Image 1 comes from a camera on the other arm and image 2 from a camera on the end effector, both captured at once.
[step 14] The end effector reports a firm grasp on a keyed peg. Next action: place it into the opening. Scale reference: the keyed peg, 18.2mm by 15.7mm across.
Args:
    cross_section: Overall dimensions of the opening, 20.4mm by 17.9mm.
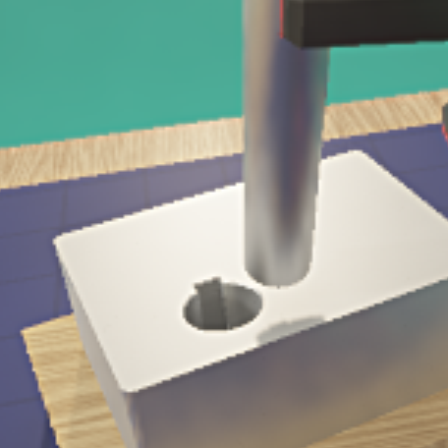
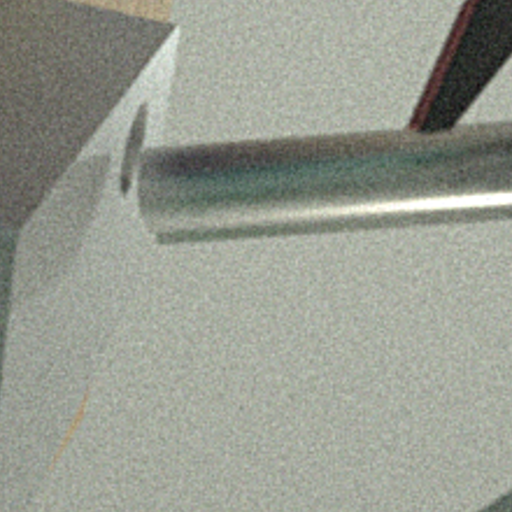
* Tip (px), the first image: (277, 261)
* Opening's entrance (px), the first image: (223, 306)
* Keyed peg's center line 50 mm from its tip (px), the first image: (284, 91)
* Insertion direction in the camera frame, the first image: [0.06, 0.84, 0.54]
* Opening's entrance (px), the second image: (134, 146)
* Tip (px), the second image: (150, 190)
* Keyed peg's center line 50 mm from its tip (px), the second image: (423, 170)
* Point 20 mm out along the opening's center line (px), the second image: (235, 168)
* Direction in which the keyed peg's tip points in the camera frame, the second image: [-1.00, 0.08, 0.03]
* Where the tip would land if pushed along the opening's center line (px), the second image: (112, 181)
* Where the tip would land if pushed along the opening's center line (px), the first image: (280, 285)

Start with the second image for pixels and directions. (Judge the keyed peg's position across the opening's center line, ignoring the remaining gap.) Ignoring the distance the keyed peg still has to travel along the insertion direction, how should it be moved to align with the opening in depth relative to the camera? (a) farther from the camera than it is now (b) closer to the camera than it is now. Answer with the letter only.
a

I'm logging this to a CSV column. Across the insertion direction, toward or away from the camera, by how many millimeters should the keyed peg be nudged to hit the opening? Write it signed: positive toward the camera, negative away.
-12

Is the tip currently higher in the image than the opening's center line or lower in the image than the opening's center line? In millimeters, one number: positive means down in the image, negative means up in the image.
7

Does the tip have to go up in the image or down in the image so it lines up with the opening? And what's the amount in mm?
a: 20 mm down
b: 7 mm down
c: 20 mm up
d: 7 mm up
d

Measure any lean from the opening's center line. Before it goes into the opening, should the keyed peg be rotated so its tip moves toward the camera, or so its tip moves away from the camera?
It should be rotated so its tip moves toward the camera.

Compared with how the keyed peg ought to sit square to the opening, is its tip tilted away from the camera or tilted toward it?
Away from the camera

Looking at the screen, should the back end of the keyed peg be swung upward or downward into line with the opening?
downward

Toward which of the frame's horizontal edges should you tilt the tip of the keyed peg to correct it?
Toward the top edge
